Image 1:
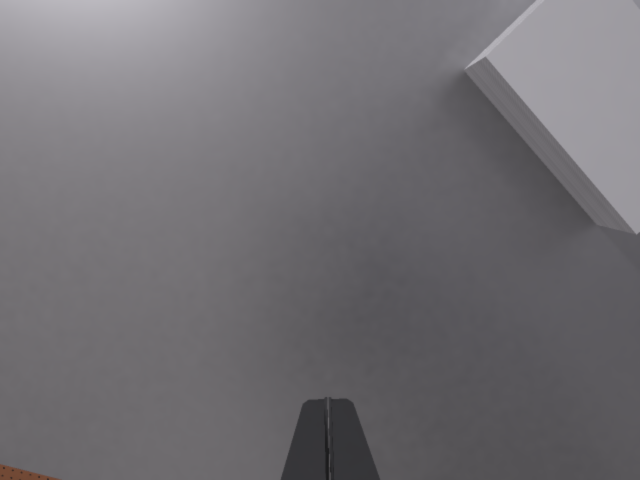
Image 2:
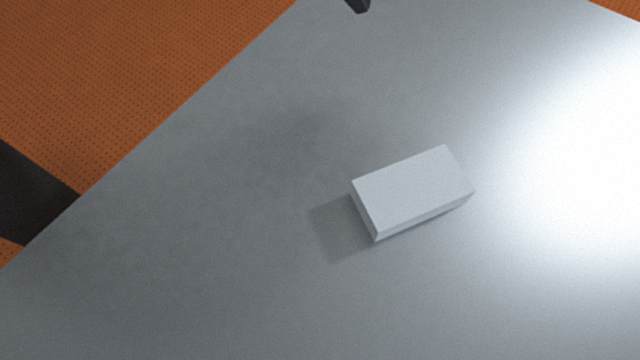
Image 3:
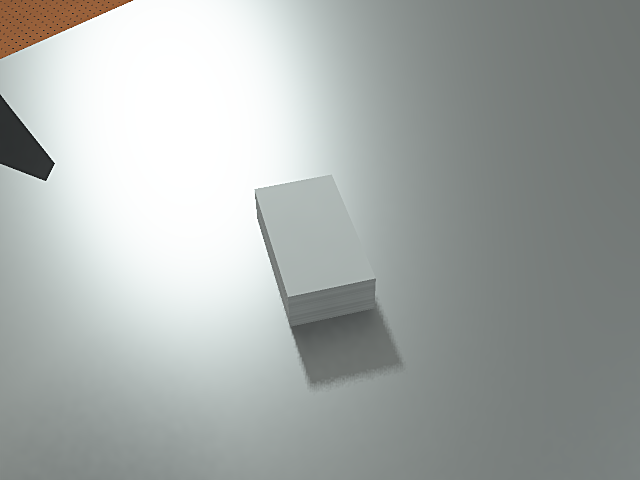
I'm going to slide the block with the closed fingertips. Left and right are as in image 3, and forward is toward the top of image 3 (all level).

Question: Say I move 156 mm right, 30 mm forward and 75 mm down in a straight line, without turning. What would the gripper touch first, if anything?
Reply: The block
